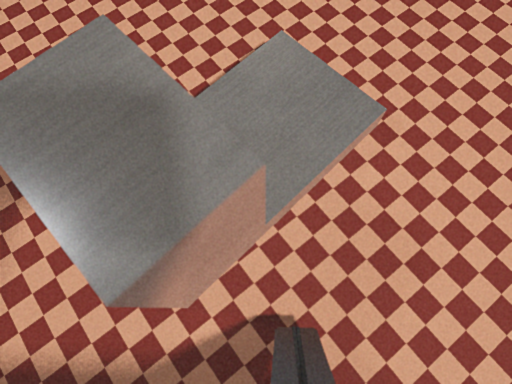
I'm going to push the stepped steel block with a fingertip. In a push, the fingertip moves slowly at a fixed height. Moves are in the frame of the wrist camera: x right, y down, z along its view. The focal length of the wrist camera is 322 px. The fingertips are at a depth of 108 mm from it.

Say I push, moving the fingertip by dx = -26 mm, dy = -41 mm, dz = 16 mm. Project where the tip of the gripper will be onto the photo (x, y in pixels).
(221, 207)

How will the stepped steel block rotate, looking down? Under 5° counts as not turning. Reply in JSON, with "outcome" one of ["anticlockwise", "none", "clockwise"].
{"outcome": "none"}

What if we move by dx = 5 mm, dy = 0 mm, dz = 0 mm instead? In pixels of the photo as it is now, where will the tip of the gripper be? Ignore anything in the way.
(311, 331)
